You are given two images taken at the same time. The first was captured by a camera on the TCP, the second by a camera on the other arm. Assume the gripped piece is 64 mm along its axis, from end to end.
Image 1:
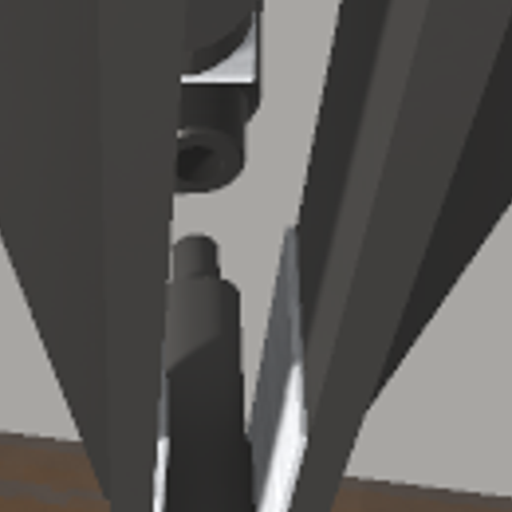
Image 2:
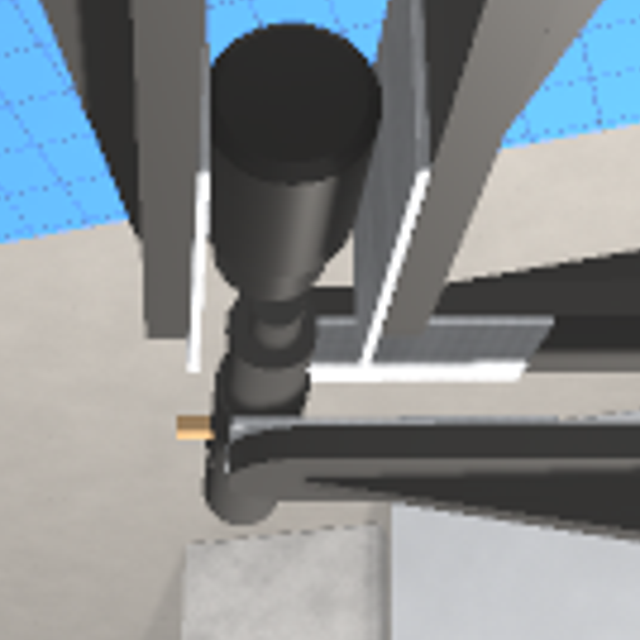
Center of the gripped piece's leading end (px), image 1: [194, 248]
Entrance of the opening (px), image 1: [197, 164]
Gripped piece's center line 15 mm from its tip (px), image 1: [199, 384]
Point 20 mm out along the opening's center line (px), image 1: [191, 340]
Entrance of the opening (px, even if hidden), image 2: [270, 248]
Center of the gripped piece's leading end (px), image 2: [278, 302]
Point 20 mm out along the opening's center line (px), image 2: [256, 343]
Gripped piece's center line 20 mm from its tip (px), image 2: [263, 375]
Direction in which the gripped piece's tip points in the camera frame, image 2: [-0.02, -0.18, -0.98]
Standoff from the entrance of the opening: 10.7 mm
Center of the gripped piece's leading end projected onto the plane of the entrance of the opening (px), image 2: [287, 249]
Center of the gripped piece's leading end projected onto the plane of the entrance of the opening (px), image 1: [197, 155]
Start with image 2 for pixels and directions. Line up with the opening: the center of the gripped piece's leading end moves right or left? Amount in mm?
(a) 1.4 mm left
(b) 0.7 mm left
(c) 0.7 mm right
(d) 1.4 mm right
a
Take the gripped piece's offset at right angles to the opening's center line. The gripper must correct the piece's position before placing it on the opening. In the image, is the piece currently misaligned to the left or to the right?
To the right
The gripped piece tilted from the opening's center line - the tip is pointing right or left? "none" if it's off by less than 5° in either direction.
none
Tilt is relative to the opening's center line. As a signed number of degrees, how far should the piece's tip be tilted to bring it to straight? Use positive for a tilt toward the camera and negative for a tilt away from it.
-3°
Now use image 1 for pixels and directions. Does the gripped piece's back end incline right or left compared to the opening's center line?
Right
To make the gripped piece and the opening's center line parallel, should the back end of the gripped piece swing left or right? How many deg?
3° left
